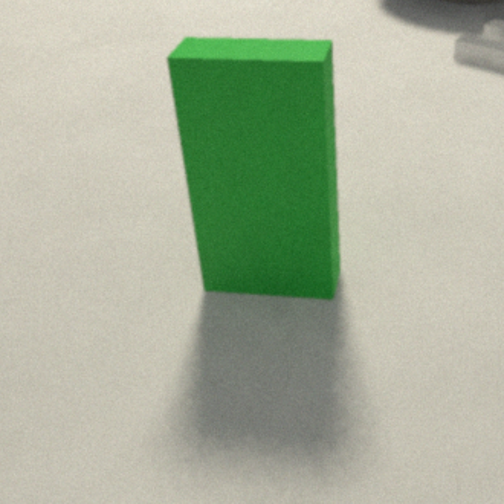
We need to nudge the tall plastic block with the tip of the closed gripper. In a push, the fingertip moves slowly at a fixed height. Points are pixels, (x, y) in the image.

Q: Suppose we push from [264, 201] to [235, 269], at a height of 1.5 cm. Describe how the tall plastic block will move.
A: It slides, and turns counterclockwise by about 55° (seen from above).
